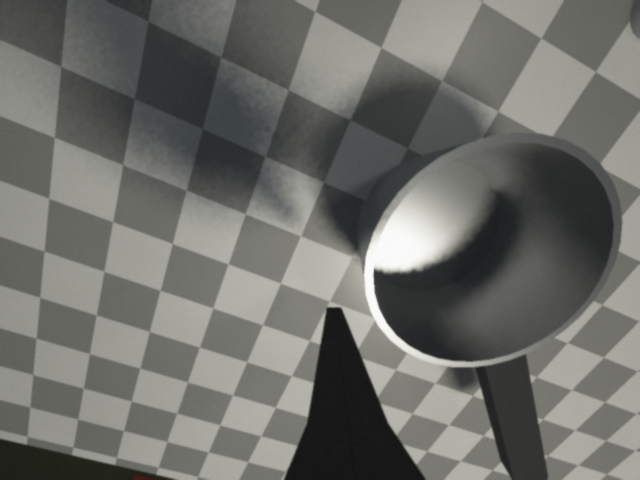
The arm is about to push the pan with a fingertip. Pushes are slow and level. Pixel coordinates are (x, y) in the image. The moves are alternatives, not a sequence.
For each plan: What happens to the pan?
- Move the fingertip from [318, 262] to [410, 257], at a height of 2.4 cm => It slides along with almost no turn.
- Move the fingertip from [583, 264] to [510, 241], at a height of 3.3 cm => It slides, and turns counterclockwise by about 10° (seen from above).
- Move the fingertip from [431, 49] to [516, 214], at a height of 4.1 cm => It slides, and turns clockwise by about 25° (seen from above).
